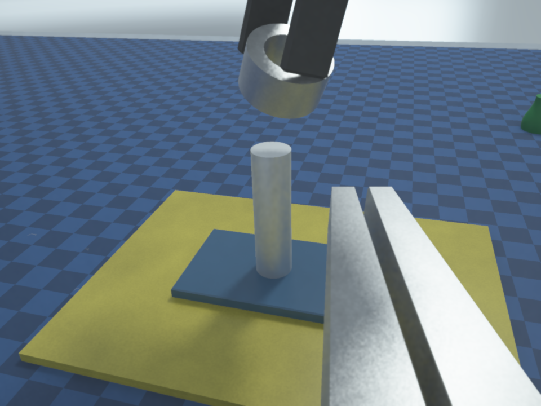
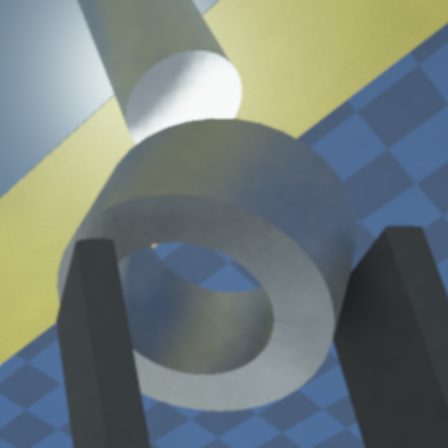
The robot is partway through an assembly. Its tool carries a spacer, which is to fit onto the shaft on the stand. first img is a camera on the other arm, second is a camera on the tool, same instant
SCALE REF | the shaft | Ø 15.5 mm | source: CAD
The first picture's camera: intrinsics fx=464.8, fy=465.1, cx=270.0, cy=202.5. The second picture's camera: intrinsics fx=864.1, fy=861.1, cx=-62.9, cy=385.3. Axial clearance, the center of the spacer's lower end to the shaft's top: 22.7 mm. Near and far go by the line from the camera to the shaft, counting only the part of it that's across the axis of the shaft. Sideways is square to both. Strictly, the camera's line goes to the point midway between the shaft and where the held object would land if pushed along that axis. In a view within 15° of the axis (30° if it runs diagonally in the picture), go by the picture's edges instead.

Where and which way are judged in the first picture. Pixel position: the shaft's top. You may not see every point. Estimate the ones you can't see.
(270, 149)
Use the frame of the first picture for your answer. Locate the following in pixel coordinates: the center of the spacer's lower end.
(279, 88)
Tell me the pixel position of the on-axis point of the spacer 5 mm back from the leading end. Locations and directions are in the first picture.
(282, 77)
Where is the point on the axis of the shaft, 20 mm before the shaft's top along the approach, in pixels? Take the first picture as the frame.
(269, 97)
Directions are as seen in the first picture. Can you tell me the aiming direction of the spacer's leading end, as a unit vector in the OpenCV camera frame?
[-0.23, 0.55, 0.80]
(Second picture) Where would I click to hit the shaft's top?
(183, 105)
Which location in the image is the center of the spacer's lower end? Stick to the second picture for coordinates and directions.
(221, 231)
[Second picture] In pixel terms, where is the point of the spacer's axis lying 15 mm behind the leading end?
(187, 307)
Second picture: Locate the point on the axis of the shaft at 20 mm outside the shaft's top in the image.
(224, 190)
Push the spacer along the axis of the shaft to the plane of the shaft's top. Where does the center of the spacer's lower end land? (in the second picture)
(175, 132)
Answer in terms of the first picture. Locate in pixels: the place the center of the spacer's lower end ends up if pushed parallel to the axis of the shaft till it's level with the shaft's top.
(280, 147)
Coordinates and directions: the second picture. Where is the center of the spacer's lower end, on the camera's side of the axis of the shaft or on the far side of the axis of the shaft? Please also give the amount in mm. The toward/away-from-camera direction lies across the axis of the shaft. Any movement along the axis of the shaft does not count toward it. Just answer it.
far side, 3 mm
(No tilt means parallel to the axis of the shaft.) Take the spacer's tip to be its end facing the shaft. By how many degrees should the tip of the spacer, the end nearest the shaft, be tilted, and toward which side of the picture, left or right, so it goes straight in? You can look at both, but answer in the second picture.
25° to the left
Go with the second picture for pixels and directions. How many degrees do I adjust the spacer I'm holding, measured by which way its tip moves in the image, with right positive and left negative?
-25°
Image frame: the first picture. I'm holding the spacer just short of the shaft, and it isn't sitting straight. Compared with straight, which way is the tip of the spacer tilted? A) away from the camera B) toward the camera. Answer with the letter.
A
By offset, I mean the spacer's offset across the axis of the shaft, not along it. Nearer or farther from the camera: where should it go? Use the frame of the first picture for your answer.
nearer
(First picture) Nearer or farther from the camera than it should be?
farther
